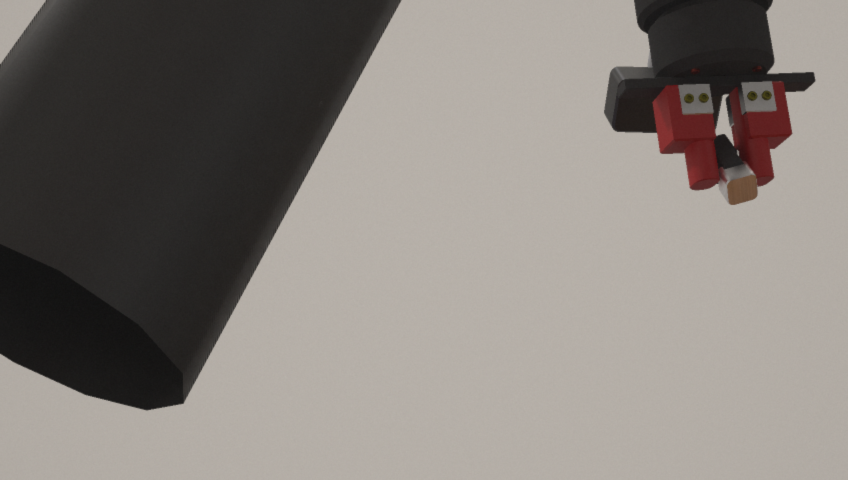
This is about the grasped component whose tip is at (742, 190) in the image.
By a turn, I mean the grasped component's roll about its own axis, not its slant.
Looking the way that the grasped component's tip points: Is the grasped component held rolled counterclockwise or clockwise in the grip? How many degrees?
Clockwise, 15 degrees

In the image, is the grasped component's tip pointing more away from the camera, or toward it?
Toward

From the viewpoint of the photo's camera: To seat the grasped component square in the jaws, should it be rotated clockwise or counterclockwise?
Clockwise

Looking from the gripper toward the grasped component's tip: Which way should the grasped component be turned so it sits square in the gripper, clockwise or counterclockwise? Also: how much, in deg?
Counterclockwise, 15 degrees

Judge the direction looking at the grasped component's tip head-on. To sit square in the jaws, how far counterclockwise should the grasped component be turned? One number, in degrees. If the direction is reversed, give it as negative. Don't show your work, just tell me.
-15
